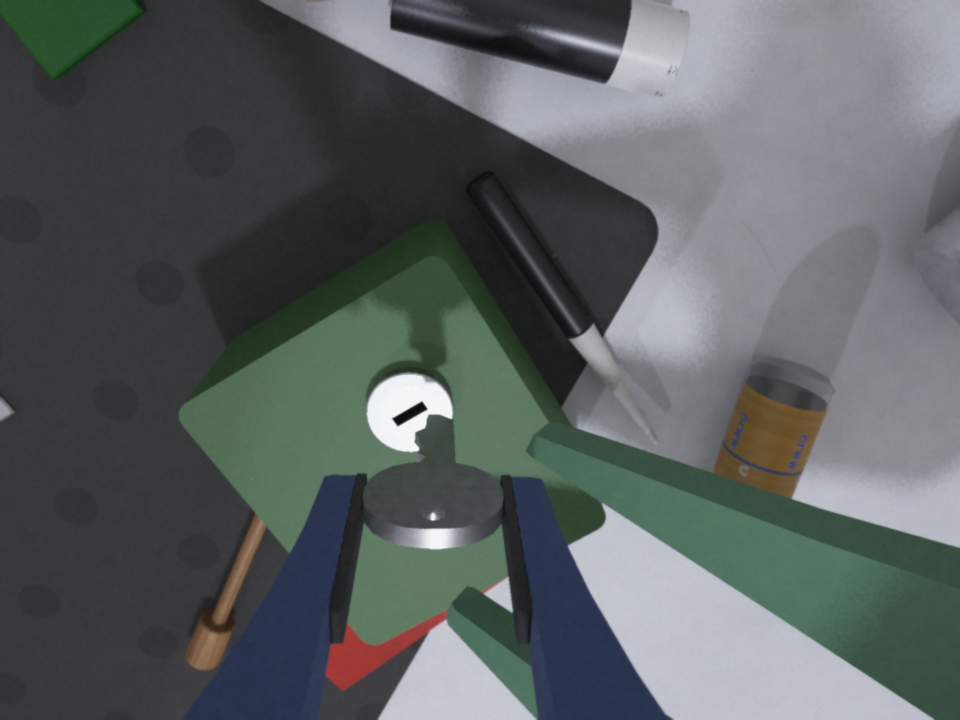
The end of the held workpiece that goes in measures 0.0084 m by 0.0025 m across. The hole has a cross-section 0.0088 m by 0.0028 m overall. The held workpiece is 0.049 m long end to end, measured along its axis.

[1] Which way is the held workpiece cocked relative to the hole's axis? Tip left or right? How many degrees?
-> 0 degrees
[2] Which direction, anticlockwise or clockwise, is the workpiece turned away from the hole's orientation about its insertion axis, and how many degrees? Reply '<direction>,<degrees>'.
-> clockwise,33
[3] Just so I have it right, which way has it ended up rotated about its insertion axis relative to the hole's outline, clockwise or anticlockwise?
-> Clockwise
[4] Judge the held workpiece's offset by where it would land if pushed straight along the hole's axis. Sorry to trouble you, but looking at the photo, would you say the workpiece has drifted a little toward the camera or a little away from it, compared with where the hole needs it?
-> toward
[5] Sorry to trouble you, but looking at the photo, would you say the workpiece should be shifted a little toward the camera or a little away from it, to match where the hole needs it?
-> away
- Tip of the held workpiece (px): (434,419)
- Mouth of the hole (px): (409,413)
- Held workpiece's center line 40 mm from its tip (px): (433,510)
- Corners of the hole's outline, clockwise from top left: (390,418), (422,400), (428,409), (397,427)
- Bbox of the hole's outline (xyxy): [390, 400, 428, 427]
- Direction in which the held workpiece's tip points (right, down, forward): [-0.05, -0.32, 0.94]
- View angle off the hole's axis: 25 degrees
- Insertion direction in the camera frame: [-0.05, -0.36, 0.93]
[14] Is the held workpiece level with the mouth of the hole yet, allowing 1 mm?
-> No
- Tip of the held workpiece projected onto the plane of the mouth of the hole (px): (434,399)
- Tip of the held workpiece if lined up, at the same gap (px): (408,433)
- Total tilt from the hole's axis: 2 degrees
